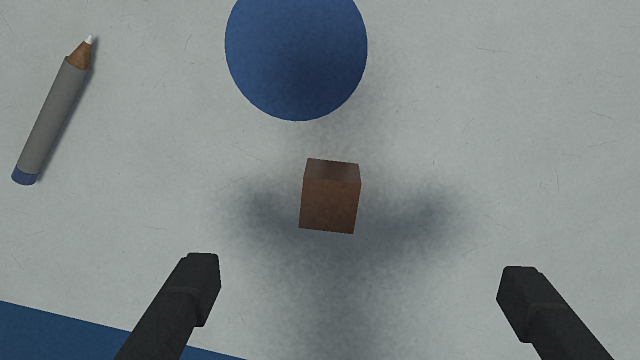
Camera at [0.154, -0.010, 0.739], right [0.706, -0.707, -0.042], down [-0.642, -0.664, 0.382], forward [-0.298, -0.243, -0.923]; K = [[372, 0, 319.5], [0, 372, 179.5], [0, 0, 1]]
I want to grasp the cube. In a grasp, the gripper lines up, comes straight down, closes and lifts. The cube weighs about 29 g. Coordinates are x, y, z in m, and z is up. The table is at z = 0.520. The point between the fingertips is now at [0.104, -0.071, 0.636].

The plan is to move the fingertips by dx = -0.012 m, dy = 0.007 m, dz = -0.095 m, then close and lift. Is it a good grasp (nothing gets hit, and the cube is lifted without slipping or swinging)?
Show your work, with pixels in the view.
Open fingertips: [246, 176] and [407, 181]
Their height above the table: 0.021 m
Way in: clear.
The fingers overlap it by 0.011 m from their tips.
Width at the pads: 0.031 m
Once gripped, the pads press on it head-on.
Weight: about 29 g
Center of mass: [329, 194], 0.013 m horizontally from the middle of where it's gripped
The pads can hold that.
Answer: Yes

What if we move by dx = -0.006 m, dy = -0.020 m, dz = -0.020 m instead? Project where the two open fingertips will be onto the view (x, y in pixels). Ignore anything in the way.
[263, 280] and [495, 290]

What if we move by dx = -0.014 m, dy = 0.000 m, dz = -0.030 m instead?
[219, 248] and [441, 257]

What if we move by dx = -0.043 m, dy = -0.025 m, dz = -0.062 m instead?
[240, 274] and [412, 282]

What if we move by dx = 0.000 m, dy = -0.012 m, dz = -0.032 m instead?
[263, 242] and [485, 251]
